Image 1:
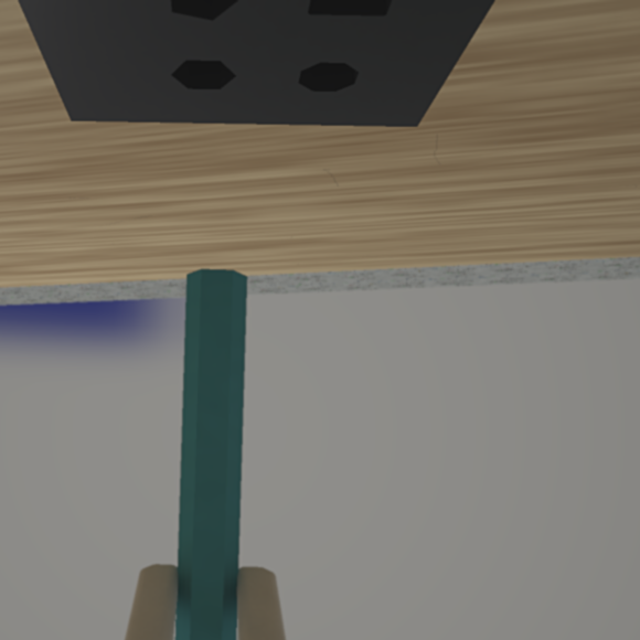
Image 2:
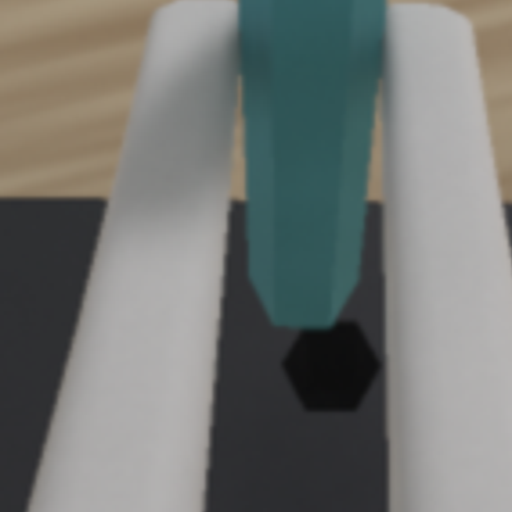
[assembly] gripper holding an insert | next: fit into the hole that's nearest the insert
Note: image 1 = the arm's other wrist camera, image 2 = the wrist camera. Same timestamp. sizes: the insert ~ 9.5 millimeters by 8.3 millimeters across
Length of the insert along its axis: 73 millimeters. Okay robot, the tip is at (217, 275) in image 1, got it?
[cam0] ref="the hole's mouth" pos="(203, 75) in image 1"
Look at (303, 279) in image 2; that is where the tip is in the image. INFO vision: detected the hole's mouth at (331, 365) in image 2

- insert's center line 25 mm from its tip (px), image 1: (212, 435)
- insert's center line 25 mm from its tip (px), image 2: (307, 171)
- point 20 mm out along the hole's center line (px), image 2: (332, 306)
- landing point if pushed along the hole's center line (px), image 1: (219, 71)
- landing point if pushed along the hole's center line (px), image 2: (306, 378)
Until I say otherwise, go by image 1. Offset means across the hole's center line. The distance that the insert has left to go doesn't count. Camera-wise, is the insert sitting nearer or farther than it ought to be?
nearer
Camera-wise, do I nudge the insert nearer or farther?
farther
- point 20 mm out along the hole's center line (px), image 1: (201, 199)
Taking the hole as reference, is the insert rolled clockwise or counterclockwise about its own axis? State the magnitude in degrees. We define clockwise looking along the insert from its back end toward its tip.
0°
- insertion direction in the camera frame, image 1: [0.01, -1.00, 0.03]
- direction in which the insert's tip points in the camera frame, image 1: [0.03, -1.00, 0.01]
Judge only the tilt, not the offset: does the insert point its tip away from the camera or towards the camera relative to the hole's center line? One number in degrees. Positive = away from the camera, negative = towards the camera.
-1
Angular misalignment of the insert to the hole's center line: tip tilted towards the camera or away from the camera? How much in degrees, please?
1° towards
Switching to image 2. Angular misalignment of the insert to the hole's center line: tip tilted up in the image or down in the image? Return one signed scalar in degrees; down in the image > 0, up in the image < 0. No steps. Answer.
1
